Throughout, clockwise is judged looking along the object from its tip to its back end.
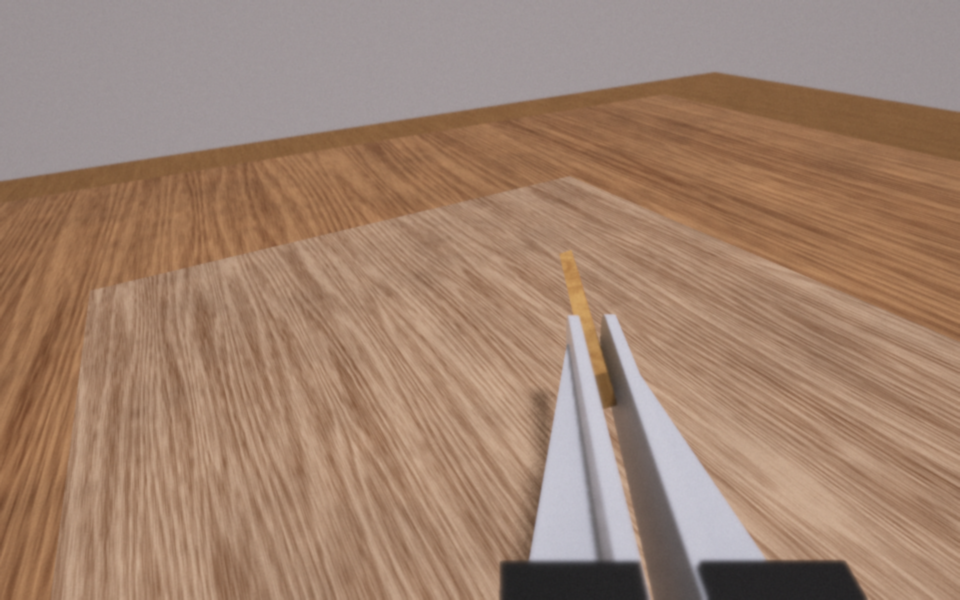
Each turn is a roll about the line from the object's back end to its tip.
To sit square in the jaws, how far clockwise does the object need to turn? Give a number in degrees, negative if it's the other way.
-17.4

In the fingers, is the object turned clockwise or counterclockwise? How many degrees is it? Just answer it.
17.4° clockwise
